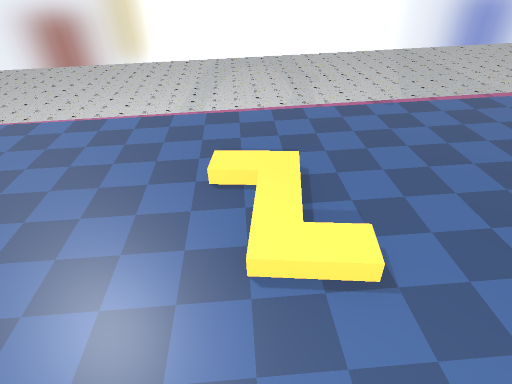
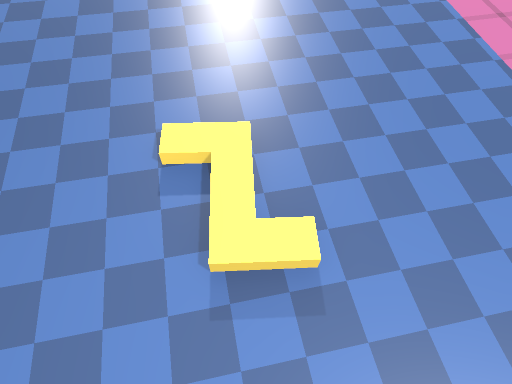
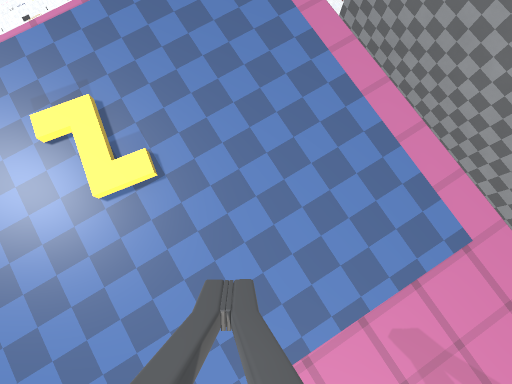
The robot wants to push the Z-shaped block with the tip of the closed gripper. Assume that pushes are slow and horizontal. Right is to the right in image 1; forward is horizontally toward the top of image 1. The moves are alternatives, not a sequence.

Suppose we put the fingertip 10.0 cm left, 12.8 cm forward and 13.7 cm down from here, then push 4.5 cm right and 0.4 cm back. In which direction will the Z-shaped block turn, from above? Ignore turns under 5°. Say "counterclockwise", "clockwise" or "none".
counterclockwise

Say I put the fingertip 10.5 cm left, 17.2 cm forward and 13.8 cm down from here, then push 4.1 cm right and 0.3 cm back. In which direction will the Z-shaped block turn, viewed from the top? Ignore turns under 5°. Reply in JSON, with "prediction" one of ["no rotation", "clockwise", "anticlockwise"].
{"prediction": "no rotation"}

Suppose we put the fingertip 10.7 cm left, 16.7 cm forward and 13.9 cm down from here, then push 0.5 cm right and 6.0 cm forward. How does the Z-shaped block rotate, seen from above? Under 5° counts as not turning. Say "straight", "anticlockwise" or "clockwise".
clockwise

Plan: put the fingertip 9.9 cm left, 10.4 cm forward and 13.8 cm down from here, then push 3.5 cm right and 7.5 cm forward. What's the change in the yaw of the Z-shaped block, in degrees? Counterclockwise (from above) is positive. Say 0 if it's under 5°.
11

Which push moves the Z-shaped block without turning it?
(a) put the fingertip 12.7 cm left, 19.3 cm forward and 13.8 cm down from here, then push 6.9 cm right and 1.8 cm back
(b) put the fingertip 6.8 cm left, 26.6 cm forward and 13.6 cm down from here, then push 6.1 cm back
(b)

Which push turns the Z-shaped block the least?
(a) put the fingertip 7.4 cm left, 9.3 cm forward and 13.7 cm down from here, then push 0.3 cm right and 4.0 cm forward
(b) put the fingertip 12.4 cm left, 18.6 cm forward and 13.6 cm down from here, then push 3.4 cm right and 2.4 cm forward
(a)

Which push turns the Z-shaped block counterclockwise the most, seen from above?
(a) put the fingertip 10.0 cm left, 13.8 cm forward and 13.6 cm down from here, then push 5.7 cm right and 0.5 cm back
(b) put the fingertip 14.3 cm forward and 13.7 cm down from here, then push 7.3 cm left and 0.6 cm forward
(a)

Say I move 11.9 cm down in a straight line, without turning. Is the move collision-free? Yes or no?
Yes
